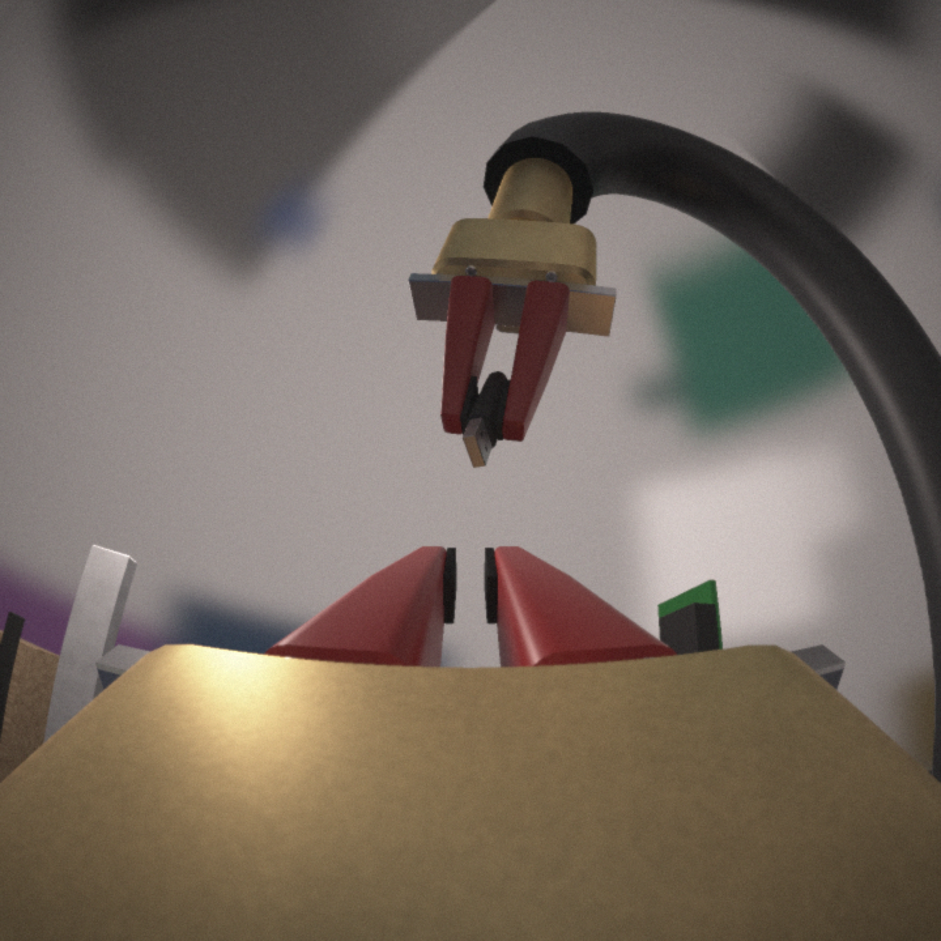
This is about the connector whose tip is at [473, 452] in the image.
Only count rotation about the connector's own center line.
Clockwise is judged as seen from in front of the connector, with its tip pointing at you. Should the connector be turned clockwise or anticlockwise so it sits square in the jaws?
clockwise
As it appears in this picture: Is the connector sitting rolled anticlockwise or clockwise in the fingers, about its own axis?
anticlockwise
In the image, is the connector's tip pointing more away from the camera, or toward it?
toward
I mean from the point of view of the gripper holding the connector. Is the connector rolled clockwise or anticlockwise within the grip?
clockwise
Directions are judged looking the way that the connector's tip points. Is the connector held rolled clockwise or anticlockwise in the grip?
clockwise
